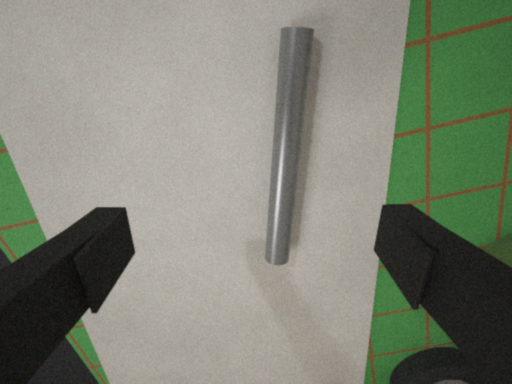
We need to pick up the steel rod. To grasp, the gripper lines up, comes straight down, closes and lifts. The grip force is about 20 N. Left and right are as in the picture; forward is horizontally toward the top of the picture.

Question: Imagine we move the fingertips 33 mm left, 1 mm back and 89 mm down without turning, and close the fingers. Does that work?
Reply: No

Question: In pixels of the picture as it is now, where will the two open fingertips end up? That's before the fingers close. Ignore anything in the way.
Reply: [135, 163] and [277, 162]
